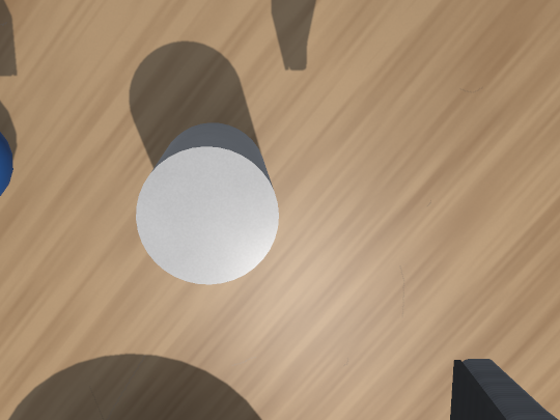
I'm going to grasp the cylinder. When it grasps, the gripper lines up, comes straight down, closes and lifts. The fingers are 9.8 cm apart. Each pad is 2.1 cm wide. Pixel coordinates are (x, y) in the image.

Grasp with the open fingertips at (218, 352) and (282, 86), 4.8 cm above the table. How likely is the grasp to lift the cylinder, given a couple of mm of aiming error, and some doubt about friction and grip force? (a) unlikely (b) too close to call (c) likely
c
